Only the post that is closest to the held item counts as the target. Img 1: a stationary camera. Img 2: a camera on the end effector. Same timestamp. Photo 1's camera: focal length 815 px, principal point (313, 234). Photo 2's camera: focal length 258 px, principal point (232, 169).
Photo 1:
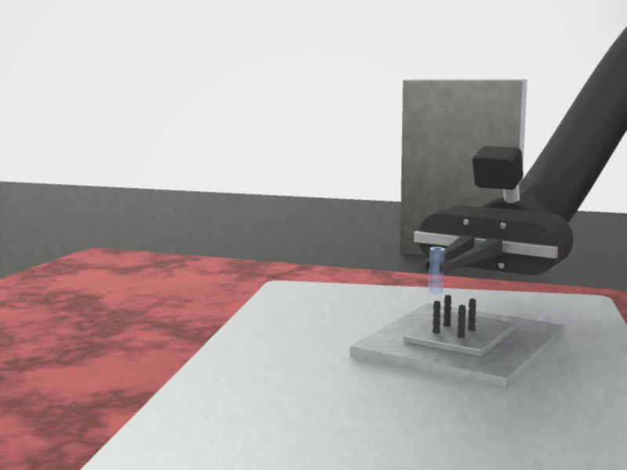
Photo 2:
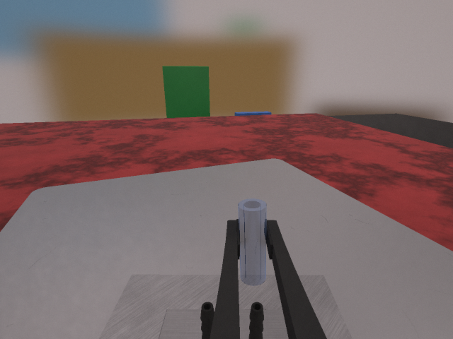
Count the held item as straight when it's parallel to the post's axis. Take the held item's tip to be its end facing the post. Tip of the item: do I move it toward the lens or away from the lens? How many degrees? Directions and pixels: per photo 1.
Toward the lens, 2.2°

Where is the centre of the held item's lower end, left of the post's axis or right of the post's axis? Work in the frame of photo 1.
Left

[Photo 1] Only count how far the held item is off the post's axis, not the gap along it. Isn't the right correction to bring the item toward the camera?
No

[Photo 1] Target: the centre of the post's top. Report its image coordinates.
(437, 301)

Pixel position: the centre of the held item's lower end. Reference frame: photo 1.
(435, 292)

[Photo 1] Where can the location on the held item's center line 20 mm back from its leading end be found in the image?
(436, 267)

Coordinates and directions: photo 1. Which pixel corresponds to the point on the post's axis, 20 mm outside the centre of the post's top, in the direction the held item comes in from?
(437, 277)

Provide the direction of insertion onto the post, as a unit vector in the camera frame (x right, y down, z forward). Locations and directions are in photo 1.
[0.00, 0.98, 0.20]

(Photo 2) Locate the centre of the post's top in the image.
(257, 306)

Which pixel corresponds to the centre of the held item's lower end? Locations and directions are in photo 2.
(253, 276)

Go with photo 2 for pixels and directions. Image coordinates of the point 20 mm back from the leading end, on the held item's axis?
(252, 237)

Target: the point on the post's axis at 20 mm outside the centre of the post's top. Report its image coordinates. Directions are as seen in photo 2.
(258, 269)

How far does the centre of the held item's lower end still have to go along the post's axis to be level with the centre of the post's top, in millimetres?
10 mm

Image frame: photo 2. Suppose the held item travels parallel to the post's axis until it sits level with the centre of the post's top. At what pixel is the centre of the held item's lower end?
(252, 293)

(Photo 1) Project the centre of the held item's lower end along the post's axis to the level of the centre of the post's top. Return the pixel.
(435, 304)

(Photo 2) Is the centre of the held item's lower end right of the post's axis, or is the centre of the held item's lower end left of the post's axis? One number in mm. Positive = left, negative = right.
2

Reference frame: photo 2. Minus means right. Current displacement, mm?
2 mm
